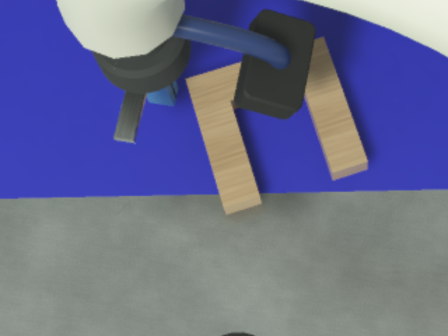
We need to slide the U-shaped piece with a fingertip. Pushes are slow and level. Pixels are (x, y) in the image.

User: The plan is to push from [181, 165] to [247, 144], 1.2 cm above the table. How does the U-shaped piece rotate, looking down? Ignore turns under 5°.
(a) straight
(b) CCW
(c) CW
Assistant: b
